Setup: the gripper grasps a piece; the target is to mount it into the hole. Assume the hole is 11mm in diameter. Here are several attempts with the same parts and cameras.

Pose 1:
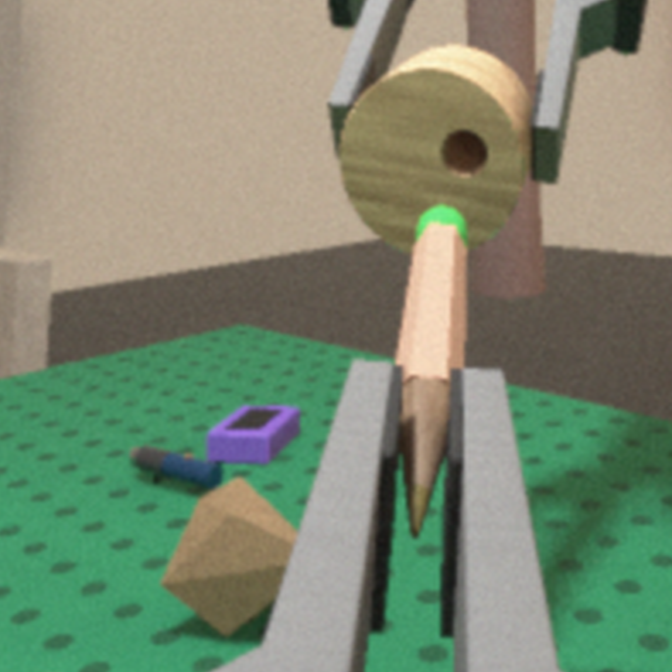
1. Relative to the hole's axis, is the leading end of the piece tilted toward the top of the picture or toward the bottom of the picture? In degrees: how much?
up, 1.6°
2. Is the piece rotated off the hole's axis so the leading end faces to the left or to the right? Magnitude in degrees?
left, 9.3°
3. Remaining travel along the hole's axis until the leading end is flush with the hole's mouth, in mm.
Can't tell exactly at this size: roughly 12 to 35 mm. A closer look would settle it.

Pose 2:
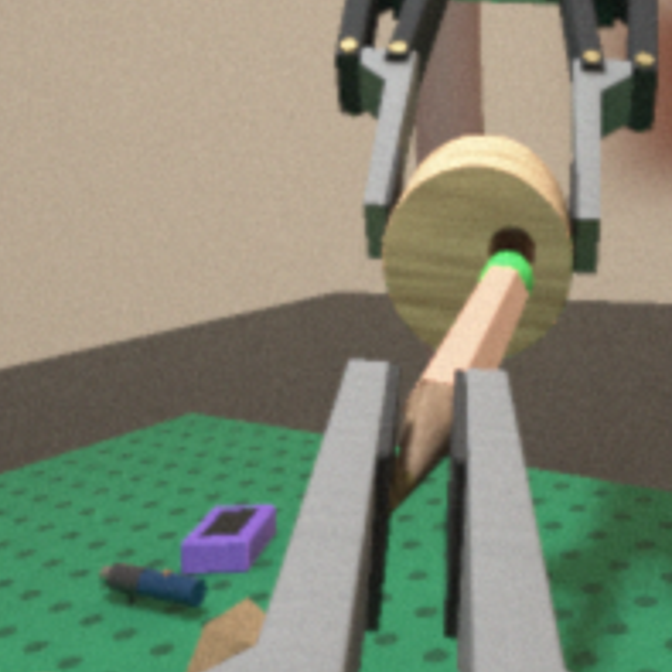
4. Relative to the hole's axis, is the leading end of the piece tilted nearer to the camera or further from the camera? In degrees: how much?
further, 2.4°
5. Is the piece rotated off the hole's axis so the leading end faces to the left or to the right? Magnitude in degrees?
right, 7.0°
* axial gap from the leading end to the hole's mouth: 22.0 mm

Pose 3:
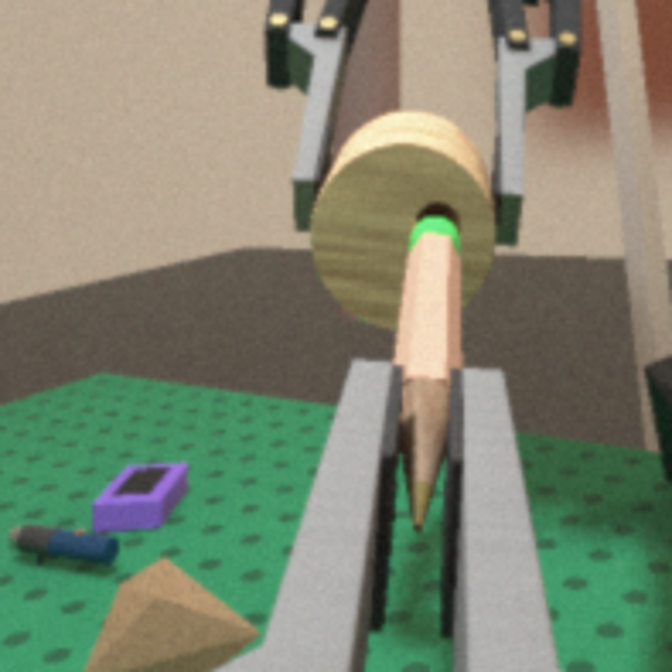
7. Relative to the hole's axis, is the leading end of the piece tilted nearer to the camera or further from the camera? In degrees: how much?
0.0°
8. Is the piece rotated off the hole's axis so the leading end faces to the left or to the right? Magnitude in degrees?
0.0°
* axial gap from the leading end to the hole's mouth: 26.3 mm

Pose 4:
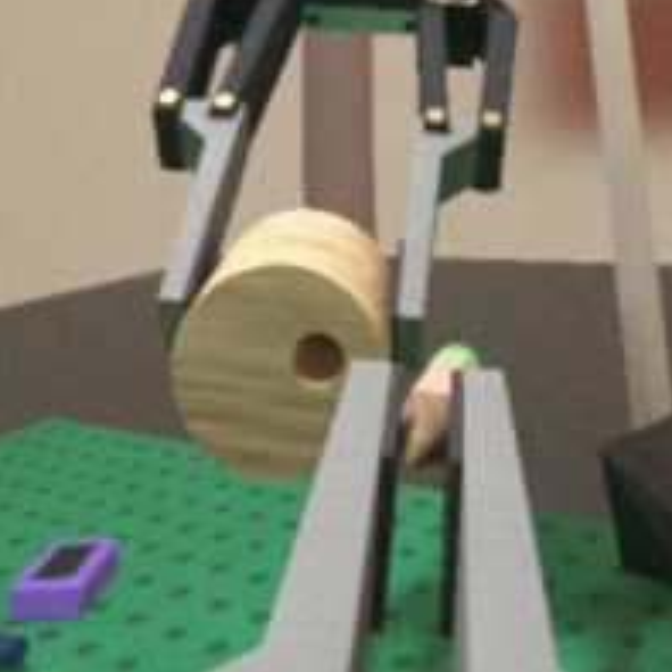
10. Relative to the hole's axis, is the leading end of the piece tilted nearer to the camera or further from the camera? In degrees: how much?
further, 19.4°
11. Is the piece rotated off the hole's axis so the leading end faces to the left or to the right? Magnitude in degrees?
right, 6.3°
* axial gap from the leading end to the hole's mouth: 1.6 mm

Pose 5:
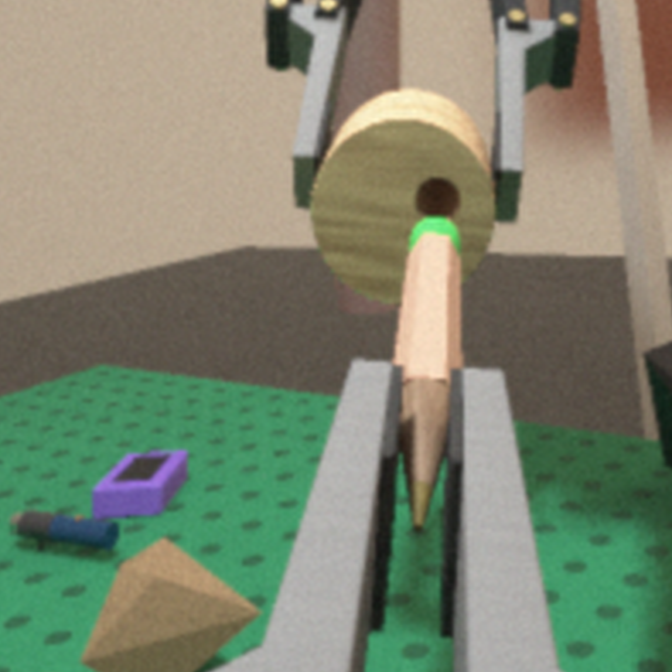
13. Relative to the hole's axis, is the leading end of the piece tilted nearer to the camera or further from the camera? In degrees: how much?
0.0°
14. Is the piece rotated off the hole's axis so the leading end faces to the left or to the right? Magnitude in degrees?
0.0°
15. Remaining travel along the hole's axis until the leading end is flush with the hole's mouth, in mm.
Can't tell exactly at this size: roughly 16 to 40 mm. A closer look would settle it.
